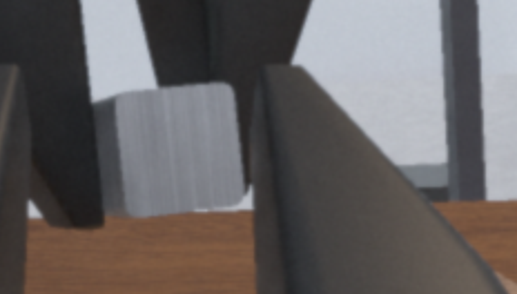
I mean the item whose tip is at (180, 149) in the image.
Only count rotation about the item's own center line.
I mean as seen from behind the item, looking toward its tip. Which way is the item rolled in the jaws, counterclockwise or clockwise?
Counterclockwise
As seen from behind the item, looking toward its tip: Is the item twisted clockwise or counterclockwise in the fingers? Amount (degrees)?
4° counterclockwise
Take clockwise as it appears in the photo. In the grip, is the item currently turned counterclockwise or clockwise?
Clockwise
